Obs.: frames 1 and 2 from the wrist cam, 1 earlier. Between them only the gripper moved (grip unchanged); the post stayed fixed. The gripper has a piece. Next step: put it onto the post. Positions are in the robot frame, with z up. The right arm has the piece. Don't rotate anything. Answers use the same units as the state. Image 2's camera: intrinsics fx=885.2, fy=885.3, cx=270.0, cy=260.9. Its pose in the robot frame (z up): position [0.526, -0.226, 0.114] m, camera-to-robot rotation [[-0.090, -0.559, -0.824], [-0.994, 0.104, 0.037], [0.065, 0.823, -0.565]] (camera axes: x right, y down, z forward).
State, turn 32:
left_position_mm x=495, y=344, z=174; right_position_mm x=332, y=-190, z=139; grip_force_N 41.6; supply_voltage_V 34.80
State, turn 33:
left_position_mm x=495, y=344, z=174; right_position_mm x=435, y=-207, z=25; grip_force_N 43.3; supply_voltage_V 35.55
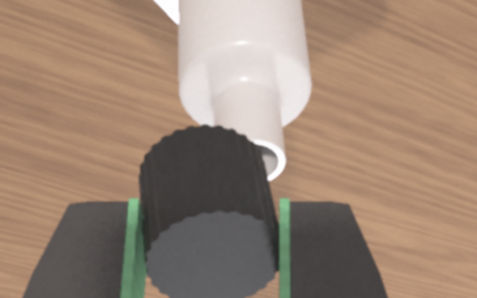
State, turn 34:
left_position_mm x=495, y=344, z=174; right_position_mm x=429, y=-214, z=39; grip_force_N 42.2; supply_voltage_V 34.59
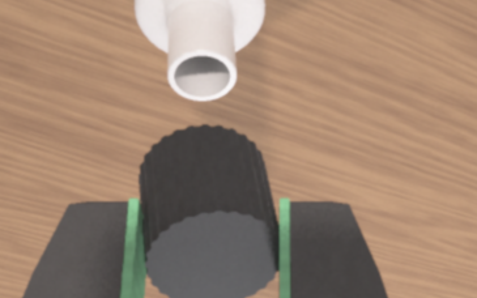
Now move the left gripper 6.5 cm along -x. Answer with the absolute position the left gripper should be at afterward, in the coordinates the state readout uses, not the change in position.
x=430, y=344, z=174
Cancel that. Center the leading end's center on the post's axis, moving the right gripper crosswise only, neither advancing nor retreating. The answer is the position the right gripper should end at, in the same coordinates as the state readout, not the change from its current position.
x=426, y=-214, z=39
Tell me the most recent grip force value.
42.2 N
